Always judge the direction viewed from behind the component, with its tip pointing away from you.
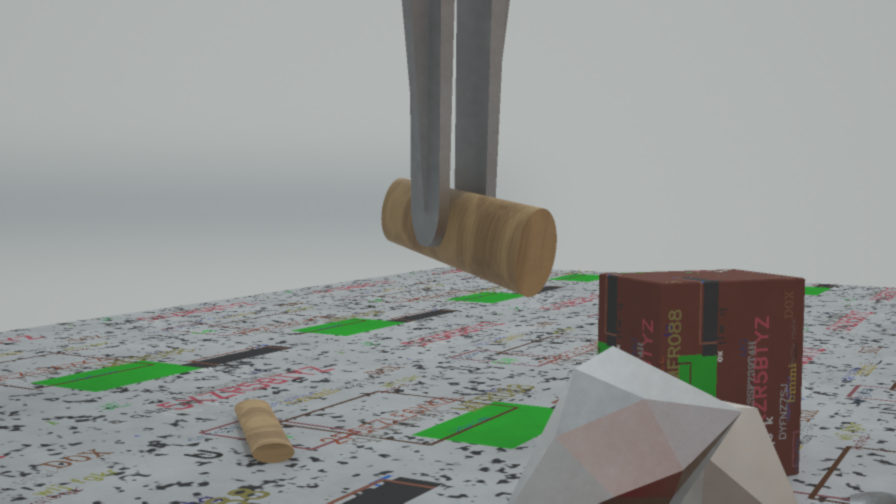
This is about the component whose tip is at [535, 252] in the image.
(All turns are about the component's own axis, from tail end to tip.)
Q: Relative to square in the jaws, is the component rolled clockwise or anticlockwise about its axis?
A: Anticlockwise
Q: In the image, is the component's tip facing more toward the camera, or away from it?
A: Toward
